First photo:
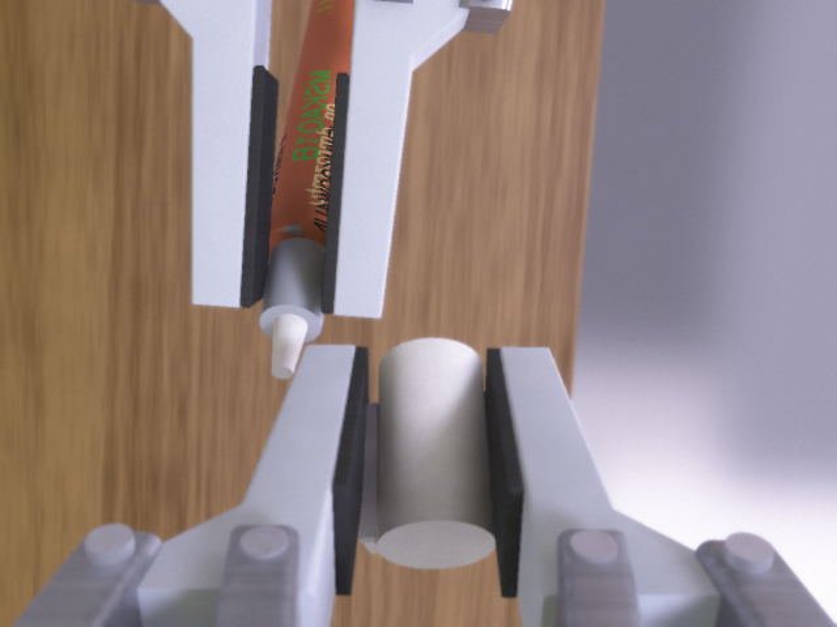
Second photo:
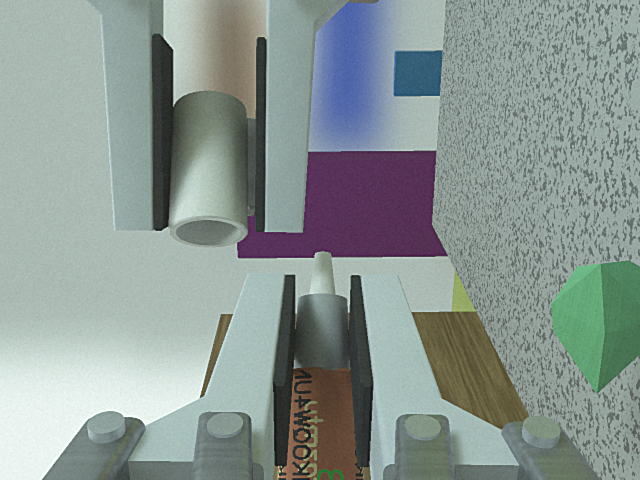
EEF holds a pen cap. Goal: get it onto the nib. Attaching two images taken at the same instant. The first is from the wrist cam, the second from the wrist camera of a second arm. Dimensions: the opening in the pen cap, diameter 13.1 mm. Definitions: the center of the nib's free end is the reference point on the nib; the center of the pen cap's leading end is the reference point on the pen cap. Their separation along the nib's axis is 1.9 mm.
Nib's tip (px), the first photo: (282, 372)
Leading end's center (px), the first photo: (430, 367)
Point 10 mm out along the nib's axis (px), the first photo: (273, 424)
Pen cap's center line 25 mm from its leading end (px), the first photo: (435, 517)
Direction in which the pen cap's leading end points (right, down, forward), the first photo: [-0.02, -0.79, 0.61]
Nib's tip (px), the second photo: (322, 254)
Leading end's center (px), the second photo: (208, 233)
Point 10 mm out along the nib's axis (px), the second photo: (323, 210)
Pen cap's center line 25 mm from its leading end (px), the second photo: (210, 128)
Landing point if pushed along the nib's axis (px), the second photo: (207, 241)
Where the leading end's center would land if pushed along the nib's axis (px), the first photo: (430, 357)

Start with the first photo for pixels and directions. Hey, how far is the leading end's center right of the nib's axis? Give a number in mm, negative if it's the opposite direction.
23.2

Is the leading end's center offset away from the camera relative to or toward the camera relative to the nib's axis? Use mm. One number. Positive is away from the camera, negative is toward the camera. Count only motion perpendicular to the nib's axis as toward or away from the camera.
-7.9

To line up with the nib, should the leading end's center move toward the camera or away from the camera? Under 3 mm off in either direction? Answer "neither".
Away

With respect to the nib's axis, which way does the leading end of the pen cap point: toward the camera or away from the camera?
Toward

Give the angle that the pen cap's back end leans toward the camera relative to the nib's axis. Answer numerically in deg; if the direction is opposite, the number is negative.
-2

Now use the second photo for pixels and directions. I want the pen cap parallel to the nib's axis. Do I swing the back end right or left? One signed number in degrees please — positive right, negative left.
3

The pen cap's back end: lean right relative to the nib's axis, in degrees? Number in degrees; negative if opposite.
-3
